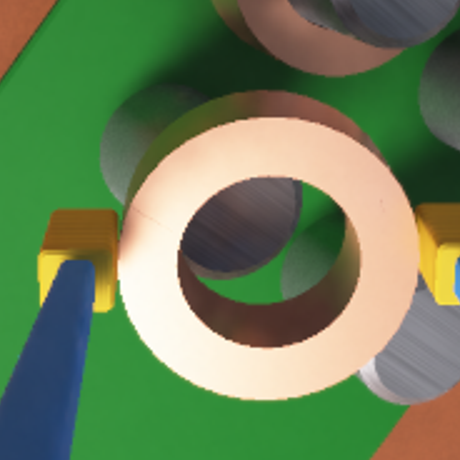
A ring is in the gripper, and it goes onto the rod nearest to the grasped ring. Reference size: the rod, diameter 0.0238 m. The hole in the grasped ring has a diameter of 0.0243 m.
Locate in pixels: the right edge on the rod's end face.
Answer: [295, 202]
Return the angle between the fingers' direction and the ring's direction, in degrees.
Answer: 0 degrees
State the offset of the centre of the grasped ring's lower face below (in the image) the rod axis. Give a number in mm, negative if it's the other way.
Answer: -0.1
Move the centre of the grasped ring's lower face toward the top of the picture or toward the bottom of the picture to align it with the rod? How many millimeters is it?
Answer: down, 0.1 mm
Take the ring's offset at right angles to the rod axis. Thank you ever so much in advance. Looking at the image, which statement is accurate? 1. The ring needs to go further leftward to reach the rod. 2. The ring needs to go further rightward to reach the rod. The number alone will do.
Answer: 1
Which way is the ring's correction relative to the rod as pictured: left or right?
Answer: Left
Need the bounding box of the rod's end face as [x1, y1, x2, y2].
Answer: [171, 145, 295, 271]
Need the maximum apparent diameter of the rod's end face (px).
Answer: 133 px
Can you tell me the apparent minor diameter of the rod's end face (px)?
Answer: 117 px
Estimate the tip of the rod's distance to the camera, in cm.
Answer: 18.3 cm
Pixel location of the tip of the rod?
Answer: [234, 209]
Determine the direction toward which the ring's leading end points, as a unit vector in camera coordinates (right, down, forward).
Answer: [-0.03, -0.32, 0.95]
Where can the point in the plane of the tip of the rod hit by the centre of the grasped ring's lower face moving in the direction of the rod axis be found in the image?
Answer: [241, 208]
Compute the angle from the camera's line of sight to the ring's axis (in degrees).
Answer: 20 degrees
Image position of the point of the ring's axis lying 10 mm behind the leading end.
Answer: [266, 250]
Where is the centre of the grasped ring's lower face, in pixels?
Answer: [261, 225]
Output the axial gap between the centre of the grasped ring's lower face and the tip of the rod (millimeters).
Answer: 8.4 mm
